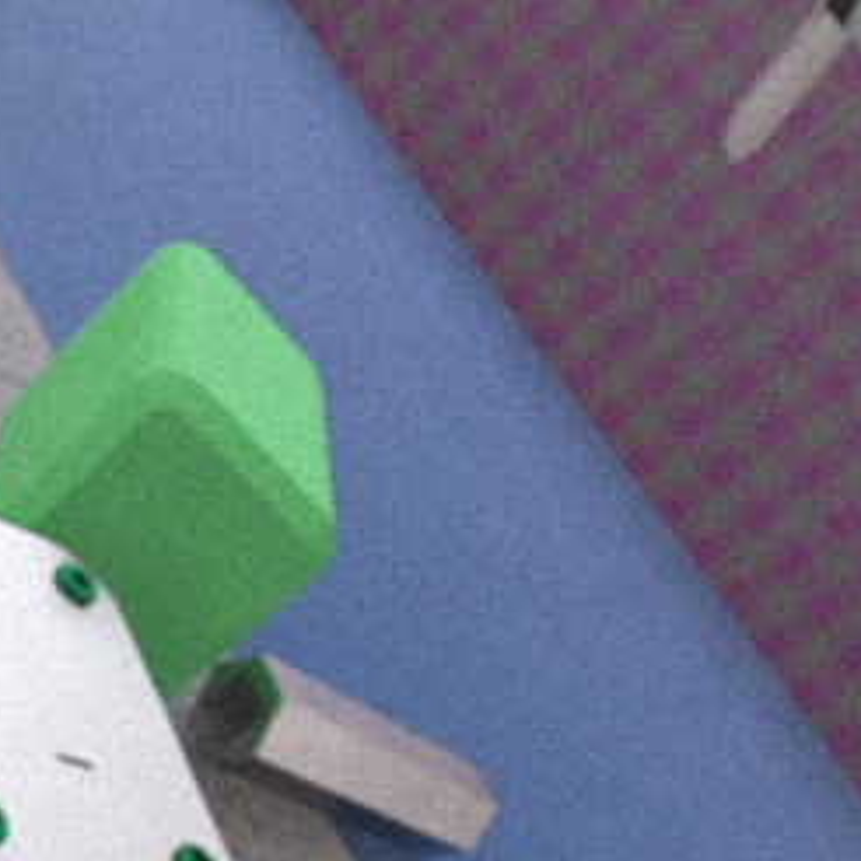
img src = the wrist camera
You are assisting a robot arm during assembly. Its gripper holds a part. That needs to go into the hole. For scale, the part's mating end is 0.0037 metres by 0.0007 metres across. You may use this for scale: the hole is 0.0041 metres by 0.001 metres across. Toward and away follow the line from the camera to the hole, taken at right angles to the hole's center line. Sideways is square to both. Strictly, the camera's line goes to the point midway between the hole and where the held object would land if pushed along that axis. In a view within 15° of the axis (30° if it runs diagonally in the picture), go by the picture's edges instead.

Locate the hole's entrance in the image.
x=75, y=761
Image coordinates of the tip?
x=726, y=152
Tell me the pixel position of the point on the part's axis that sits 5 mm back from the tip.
x=794, y=70
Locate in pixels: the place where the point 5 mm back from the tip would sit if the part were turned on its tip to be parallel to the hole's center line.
x=807, y=73
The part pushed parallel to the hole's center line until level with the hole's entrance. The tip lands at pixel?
x=74, y=784
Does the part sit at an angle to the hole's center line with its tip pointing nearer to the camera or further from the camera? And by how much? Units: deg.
20.1° nearer
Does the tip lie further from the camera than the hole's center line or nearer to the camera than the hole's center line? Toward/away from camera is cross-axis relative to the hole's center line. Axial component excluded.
nearer
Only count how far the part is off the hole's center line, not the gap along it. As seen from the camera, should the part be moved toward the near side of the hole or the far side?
far
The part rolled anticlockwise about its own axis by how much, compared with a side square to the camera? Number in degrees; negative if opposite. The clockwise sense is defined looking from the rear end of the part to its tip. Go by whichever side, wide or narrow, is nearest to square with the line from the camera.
-32.3
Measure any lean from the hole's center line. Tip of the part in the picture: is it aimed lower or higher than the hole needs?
lower
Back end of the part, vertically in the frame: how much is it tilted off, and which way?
6.8°, up
